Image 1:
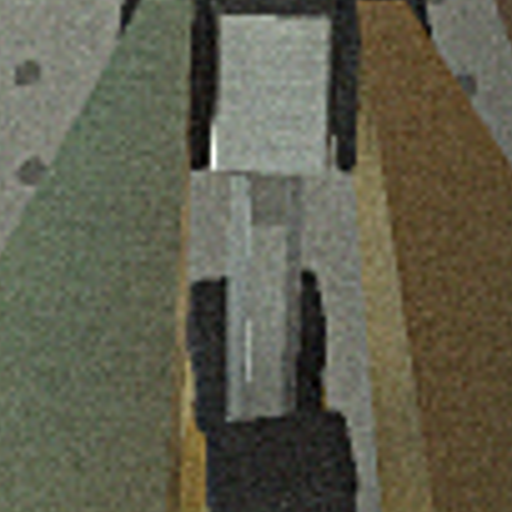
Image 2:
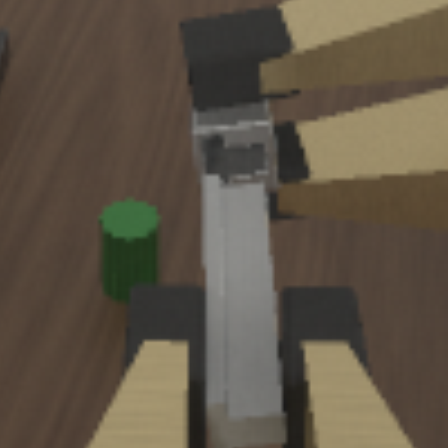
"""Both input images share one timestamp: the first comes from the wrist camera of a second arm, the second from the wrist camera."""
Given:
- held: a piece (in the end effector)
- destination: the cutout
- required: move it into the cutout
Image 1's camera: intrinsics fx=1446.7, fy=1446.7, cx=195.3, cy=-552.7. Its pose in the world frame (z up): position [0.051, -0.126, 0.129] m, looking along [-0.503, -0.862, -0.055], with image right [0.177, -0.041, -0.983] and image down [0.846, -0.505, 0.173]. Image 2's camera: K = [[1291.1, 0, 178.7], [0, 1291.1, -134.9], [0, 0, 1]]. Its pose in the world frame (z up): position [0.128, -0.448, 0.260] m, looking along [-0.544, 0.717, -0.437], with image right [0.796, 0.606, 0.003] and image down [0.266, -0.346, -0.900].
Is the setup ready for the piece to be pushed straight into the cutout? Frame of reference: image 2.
Yes. It's lined up and straight, so slide it straight in.
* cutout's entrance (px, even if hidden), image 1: (269, 126)
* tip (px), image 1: (267, 192)
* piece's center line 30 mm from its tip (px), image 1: (263, 364)
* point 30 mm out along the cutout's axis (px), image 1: (265, 306)
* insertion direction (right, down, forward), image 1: [0.00, -0.92, -0.39]
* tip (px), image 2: (236, 197)
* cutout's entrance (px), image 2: (235, 161)
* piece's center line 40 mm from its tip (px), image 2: (245, 374)
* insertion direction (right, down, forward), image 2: [0.02, -0.31, 0.95]
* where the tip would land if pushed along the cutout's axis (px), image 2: (235, 161)
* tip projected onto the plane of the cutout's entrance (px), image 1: (269, 126)
